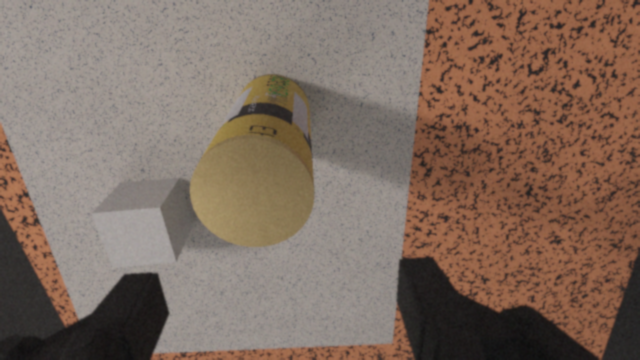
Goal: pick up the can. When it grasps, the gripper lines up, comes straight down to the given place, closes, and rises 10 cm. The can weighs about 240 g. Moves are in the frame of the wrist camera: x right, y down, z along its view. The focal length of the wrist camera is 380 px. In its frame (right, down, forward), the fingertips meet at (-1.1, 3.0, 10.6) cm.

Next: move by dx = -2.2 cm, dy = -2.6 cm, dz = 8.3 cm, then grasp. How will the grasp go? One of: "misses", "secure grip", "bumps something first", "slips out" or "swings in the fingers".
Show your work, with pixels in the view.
Open fingertips: (187, 189) and (318, 183)
Their height above the table: 10.9 cm
Way in: clear.
The fingers overlap it by 2.5 cm from their tips.
Width at the pads: 5.2 cm
Once gripped, the pads press on it head-on.
Weight: about 240 g
Center of mass: (266, 141), 0.8 cm horizontally from the middle of where it's gripped
The pads can hold that.
Answer: secure grip

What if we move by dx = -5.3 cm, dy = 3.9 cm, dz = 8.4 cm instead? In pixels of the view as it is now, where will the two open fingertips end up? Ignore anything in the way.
(128, 321) and (258, 313)

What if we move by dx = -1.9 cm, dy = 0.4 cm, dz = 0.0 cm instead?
(96, 306) and (329, 293)

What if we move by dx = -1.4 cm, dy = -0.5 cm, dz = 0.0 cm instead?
(114, 276) and (348, 263)

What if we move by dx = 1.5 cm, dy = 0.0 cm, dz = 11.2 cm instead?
(271, 234) and (383, 228)

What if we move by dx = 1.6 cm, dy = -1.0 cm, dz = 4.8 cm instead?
(252, 231) and (411, 223)

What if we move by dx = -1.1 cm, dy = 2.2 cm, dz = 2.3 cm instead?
(158, 337) and (350, 326)
